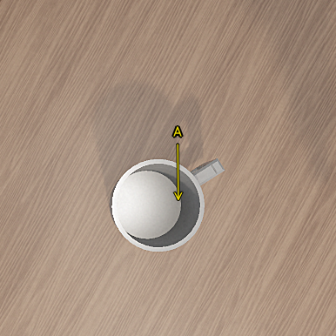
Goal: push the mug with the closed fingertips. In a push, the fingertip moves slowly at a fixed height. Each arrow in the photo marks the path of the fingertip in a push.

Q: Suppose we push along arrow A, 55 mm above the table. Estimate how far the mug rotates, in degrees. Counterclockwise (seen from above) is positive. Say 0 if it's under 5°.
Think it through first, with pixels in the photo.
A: The push goes from (177, 144) to (178, 199).
In the photo, it goes mostly down.
The center of mass is at (156, 201).
The push's line passes right of the center of mass.
Pushing down, right of the center of mass, turns it clockwise.
Answer: -21
